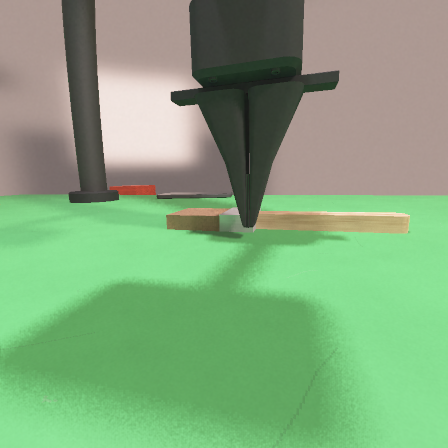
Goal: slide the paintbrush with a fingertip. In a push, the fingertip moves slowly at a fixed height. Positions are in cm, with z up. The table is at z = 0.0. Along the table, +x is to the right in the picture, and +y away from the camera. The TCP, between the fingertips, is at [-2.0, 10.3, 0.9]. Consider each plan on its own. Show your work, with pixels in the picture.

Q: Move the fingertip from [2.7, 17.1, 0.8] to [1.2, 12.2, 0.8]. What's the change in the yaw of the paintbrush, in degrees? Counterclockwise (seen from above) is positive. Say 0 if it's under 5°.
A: Center of mass: [257, 219]
Path: [292, 211] to [290, 220]
Looking along the push, its line passes 2.7 cm left of the center of mass.
Pushing on the left turns it clockwise.
Answer: -20

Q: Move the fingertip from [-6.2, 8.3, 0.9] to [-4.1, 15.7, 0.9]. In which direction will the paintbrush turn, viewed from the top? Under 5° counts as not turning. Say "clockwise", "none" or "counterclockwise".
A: Center of mass: [257, 219]
Path: [181, 234] to [219, 214]
Looking along the push, its line passes 3.5 cm left of the center of mass.
Pushing on the left turns it clockwise.
Answer: clockwise
